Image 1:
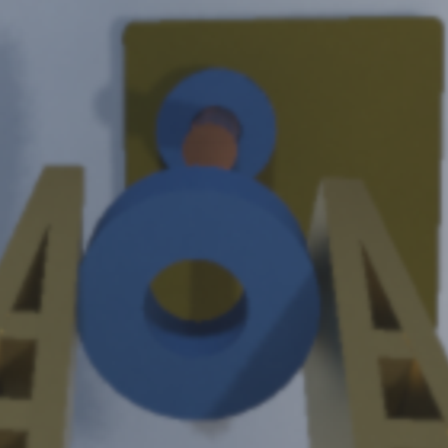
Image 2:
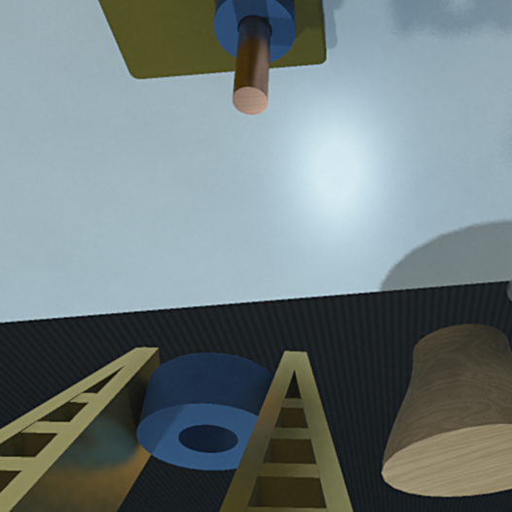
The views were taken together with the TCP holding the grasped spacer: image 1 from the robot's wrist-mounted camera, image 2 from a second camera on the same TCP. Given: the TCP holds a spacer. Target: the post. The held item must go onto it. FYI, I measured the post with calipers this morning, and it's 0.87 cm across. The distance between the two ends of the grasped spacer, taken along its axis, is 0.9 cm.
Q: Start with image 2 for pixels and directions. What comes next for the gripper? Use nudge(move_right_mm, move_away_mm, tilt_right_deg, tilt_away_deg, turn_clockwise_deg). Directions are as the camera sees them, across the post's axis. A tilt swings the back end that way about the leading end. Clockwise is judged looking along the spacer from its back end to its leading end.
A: nudge(2.4, 2.2, 3, 5, 0)
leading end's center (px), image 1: [197, 275]
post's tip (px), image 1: [209, 150]
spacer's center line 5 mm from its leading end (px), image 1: [196, 292]
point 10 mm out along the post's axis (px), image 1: [206, 158]
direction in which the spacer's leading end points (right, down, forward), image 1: [0.09, -0.26, 0.96]
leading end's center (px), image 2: [216, 389]
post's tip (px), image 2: [250, 101]
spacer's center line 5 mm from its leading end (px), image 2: [212, 415]
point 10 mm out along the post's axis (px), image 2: [248, 128]
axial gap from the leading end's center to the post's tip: 78.9 mm
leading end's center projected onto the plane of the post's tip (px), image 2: [240, 92]
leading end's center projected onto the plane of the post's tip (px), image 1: [220, 167]
